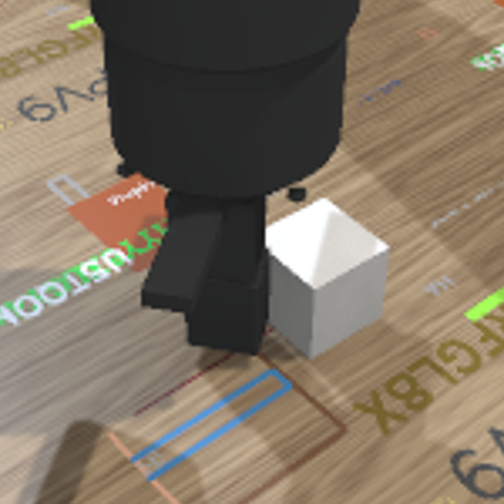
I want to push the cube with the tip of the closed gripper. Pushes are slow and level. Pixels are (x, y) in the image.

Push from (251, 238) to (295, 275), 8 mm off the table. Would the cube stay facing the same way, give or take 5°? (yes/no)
yes
